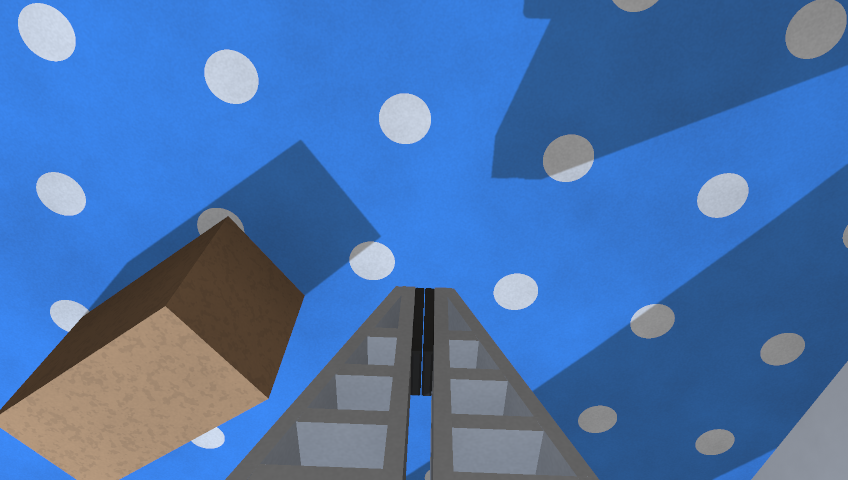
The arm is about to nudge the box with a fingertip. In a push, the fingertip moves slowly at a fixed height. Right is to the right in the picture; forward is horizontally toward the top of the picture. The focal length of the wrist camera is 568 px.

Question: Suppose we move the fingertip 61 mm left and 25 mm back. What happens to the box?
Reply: It slides along with almost no turn.

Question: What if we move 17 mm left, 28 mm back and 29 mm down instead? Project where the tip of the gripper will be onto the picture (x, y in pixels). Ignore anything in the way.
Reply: (373, 323)

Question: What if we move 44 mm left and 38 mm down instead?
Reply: (283, 232)

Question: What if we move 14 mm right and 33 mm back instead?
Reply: (474, 405)

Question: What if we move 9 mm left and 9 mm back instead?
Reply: (388, 336)

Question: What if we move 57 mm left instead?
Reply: (196, 304)
